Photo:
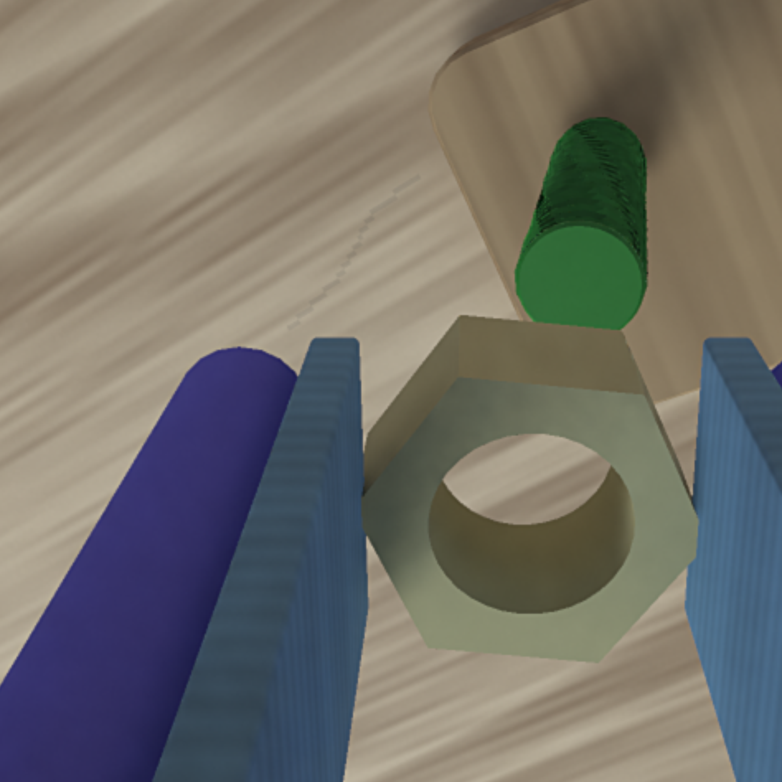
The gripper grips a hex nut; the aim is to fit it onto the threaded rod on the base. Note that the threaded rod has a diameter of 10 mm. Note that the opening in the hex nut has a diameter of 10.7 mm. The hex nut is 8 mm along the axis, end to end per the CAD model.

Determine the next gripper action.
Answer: Swing the hex nut's rear end 8.4° to the left and 2.5° further from the camera, pivoting on its leading end. Shift the hex nut 2 mm to the right and 3 mm nearer to the camera. Then guide it straight on.
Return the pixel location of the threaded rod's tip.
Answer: (579, 284)
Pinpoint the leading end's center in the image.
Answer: (524, 445)
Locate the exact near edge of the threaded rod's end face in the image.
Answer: (591, 223)
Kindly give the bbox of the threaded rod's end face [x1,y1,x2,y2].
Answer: [515, 222, 645, 343]
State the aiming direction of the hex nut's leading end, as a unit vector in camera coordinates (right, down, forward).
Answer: [0.00, -0.30, 0.95]
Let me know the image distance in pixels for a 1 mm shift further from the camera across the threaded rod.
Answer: 12.5
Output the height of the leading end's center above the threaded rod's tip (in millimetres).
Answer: 19 mm
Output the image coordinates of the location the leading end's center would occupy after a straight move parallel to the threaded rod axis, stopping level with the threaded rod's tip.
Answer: (550, 320)
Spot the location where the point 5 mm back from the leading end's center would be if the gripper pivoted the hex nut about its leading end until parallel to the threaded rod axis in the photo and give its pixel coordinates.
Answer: (514, 491)
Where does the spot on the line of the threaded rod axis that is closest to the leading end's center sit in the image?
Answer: (561, 401)
